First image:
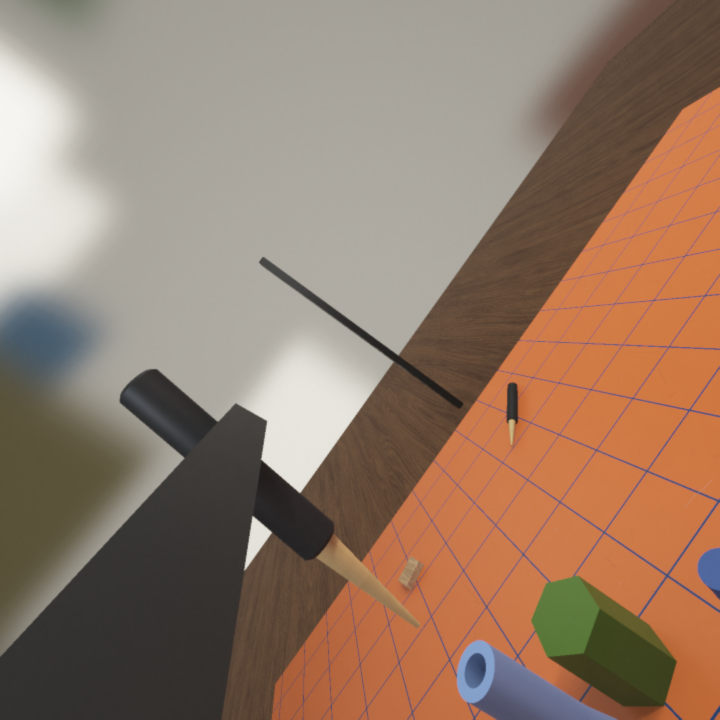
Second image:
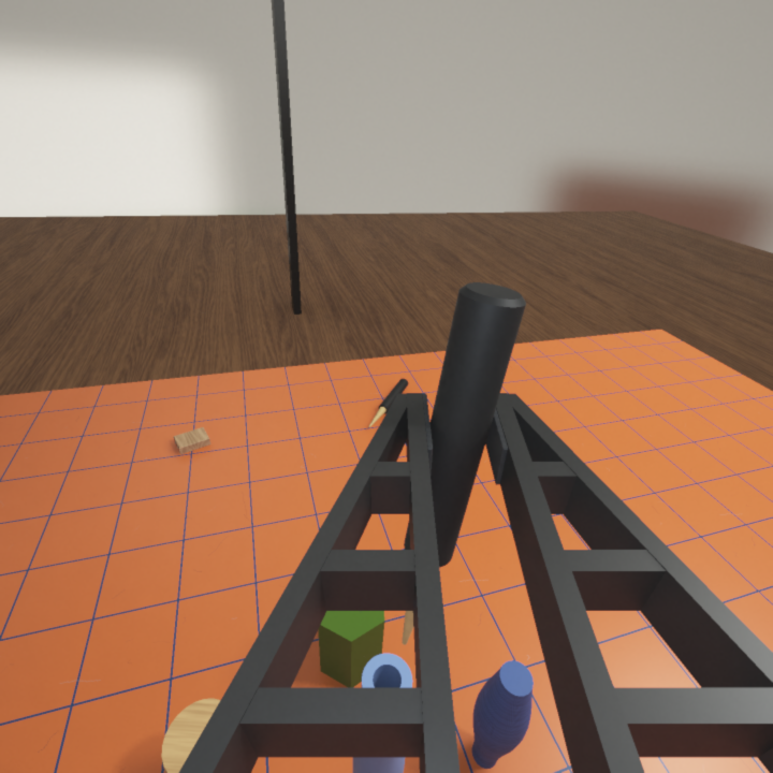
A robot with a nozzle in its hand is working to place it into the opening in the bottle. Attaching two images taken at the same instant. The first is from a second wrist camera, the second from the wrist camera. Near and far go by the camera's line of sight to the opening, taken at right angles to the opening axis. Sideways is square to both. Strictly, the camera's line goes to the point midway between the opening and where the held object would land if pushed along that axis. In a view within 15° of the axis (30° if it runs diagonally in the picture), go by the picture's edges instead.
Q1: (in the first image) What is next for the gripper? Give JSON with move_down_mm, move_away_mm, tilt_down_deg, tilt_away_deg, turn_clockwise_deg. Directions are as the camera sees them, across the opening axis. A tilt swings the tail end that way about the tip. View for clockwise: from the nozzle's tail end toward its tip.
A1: {"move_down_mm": 1.9, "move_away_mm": 3.0, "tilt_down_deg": 8, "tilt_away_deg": -1, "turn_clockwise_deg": 0}
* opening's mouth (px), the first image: (475, 670)
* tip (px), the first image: (418, 625)
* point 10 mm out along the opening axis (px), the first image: (446, 652)
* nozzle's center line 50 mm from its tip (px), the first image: (275, 502)
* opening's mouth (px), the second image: (387, 679)
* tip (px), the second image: (404, 642)
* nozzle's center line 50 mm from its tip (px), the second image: (441, 497)
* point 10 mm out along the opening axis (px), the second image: (389, 662)
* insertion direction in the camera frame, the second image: [-0.05, 0.84, 0.54]
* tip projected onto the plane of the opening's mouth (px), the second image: (398, 683)
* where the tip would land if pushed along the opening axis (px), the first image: (484, 666)
